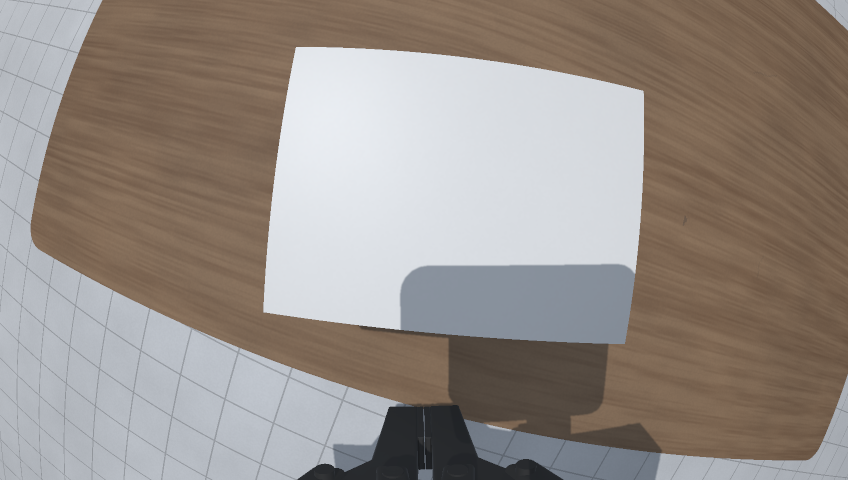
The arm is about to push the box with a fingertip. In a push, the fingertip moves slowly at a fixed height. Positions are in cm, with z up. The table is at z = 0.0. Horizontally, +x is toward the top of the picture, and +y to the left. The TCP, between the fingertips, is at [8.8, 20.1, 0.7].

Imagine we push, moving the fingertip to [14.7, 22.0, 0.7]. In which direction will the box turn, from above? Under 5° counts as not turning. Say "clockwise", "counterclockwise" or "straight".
clockwise

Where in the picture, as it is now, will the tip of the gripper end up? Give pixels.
[357, 236]

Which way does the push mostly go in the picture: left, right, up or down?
up

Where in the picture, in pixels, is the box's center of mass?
[453, 202]

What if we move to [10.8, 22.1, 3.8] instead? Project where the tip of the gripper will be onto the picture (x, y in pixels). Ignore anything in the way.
[340, 400]
